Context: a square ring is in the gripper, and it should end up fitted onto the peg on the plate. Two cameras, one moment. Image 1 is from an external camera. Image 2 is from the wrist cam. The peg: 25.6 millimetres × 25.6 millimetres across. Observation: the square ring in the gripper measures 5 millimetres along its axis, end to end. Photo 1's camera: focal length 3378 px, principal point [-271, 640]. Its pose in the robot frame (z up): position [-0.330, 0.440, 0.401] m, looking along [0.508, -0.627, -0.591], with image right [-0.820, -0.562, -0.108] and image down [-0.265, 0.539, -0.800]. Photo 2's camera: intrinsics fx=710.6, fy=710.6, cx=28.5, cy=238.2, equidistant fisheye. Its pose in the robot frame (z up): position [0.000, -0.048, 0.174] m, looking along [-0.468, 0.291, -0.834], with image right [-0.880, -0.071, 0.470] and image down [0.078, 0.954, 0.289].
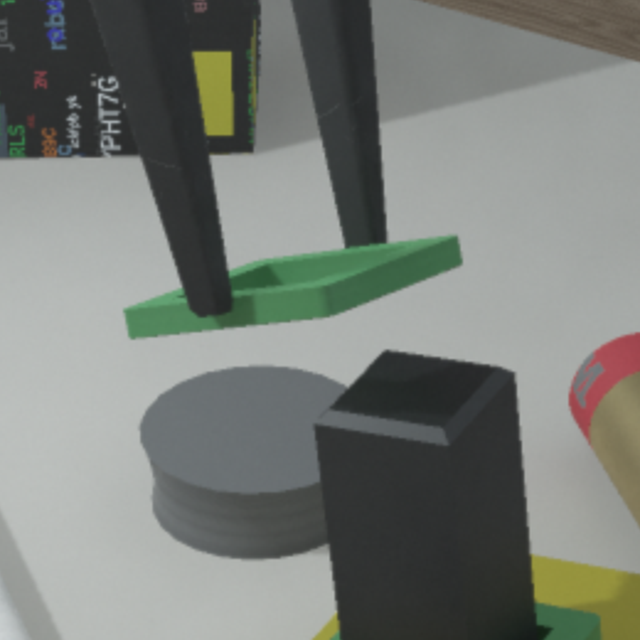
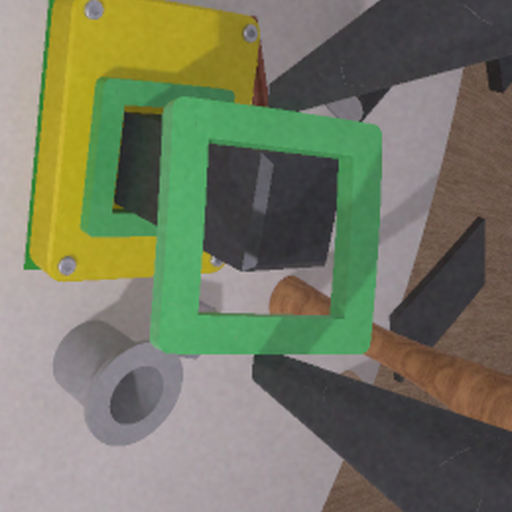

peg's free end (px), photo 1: [413, 387]
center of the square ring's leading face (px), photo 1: [295, 302]
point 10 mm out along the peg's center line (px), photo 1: [408, 337]
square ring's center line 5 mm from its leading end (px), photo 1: [290, 274]
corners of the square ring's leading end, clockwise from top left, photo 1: [124, 340], [264, 288], [468, 263], [331, 317]
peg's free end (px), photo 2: [301, 215]
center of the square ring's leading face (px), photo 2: [267, 232]
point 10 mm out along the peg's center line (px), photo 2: [334, 229]
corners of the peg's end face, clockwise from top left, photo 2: [273, 164], [344, 168], [326, 261], [256, 265]
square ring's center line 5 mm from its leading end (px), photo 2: [280, 232]
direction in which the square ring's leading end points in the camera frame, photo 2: [-0.14, -0.02, 0.99]
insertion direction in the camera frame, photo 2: [-0.37, -0.29, 0.88]
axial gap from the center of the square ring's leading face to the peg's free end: 13.3 mm
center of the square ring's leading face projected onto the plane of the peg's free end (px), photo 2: [224, 212]
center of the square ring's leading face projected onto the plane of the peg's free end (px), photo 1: [304, 368]
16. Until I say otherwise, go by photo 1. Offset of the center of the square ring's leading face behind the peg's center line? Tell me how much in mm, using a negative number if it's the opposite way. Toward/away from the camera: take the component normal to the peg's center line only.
11.6
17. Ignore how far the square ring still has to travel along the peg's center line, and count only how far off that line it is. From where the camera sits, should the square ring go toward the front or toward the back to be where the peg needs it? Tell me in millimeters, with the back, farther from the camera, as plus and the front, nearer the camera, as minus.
-11.6 mm
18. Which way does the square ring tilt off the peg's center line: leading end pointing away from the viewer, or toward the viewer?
toward
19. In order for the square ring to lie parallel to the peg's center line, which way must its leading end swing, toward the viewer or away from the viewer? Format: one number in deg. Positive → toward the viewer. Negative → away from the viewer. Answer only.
-21
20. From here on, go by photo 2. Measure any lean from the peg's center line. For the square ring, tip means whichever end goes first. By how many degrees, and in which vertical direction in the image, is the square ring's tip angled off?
11° down
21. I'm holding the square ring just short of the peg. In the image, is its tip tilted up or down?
Down
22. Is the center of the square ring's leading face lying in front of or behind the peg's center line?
in front
